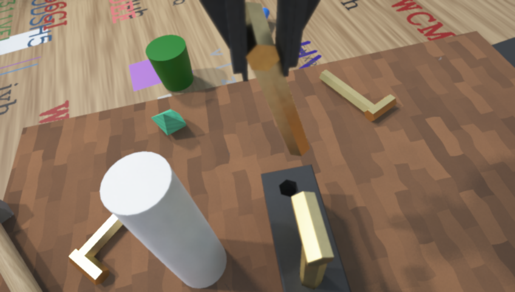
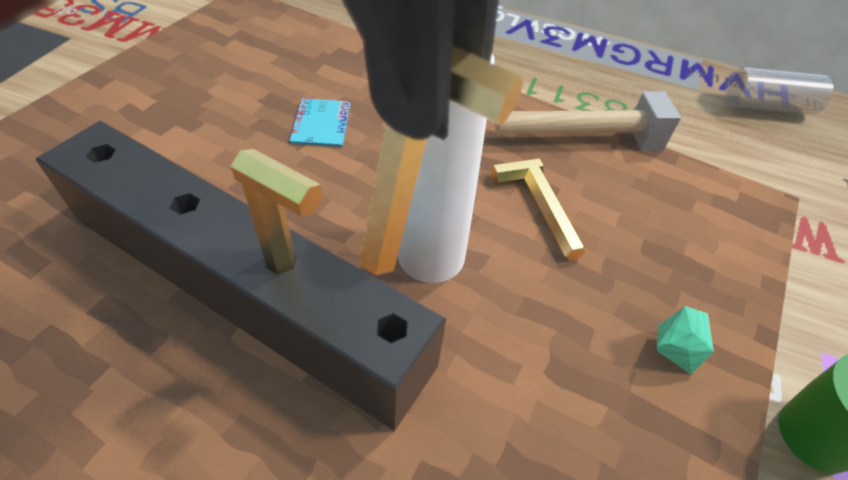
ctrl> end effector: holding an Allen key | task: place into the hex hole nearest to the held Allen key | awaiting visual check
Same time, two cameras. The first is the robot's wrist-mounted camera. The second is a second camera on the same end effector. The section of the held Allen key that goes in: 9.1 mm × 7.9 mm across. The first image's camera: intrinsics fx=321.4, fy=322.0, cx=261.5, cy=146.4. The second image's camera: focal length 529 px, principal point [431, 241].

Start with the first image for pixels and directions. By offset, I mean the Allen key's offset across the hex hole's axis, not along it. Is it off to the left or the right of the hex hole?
right
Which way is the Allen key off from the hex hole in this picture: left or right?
right
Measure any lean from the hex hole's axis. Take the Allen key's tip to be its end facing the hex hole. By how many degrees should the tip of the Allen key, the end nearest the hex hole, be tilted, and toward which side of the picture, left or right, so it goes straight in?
13° to the left
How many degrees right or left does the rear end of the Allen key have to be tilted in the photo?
13° right.
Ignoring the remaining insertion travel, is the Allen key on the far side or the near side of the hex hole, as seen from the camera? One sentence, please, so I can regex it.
It is on the near side.
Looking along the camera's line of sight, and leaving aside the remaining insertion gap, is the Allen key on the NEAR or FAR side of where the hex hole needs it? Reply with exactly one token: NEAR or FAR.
NEAR
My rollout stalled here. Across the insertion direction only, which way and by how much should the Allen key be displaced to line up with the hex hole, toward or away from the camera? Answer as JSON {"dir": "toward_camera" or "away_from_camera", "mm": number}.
{"dir": "away_from_camera", "mm": 0.7}
